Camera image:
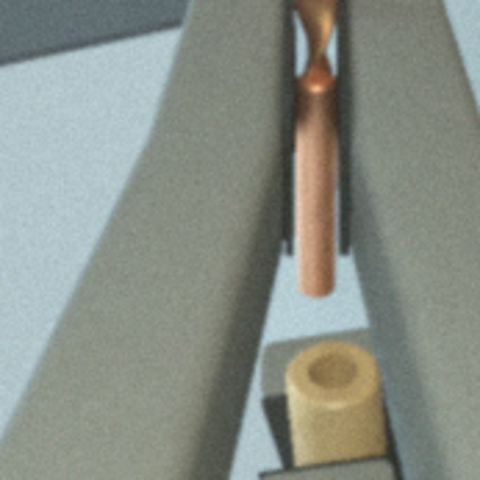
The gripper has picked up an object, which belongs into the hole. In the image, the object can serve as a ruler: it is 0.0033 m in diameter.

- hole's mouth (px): (332, 371)
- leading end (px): (316, 288)
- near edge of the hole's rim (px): (334, 388)
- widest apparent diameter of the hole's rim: 50 px
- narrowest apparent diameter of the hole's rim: 35 px
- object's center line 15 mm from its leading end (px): (316, 148)
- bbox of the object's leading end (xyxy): [298, 276, 335, 301]
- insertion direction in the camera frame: [0.10, 0.82, 0.56]
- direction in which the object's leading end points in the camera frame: [0.03, 0.82, 0.56]
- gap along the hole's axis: 6 mm
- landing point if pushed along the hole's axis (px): (322, 342)
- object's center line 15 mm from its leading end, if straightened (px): (303, 149)
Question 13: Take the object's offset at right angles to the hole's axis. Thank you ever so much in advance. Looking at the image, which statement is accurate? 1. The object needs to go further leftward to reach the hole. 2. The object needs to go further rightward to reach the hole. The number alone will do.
2
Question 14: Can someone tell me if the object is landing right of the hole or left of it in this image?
It's landing left of it.
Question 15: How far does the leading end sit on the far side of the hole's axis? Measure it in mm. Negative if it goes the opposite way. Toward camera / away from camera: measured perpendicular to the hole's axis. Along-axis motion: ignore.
4
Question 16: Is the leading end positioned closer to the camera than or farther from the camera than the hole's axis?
farther
